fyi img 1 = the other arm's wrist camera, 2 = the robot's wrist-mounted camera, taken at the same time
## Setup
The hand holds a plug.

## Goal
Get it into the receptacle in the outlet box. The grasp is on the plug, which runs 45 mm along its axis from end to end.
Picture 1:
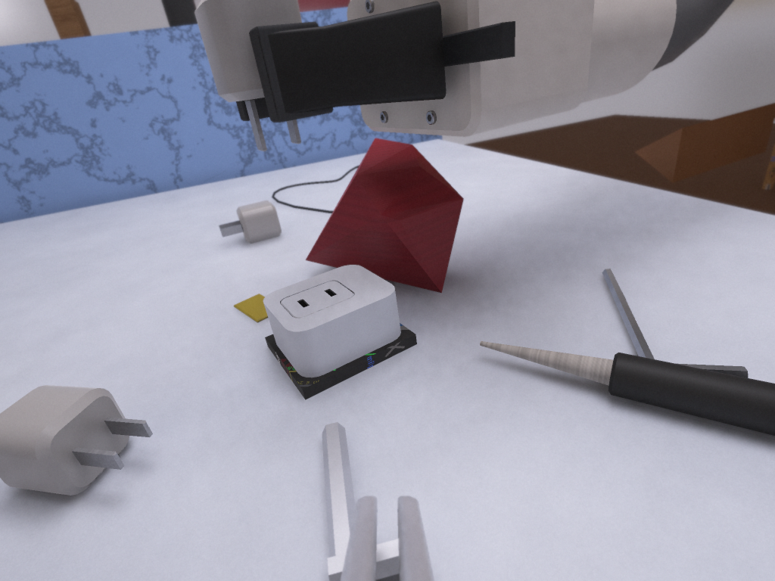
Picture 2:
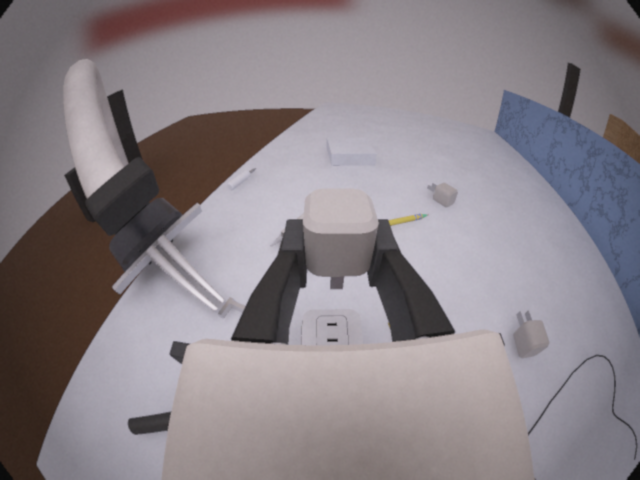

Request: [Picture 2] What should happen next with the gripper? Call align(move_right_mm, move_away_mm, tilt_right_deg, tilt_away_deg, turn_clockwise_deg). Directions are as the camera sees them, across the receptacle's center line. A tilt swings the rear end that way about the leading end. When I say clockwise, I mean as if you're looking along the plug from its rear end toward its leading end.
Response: align(0.0, -0.2, 0, 0, 0)
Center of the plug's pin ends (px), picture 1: [279, 146]
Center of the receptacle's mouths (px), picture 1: [317, 297]
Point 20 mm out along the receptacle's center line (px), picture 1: [306, 254]
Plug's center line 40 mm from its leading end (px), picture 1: [247, 13]
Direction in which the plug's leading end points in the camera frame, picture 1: [0.13, 0.88, 0.46]
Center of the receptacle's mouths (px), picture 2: [332, 332]
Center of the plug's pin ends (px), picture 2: [335, 278]
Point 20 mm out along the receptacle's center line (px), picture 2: [333, 318]
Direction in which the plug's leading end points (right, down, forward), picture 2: [0.01, 0.74, 0.68]
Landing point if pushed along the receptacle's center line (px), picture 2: [332, 332]
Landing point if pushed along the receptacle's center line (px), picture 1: [316, 298]
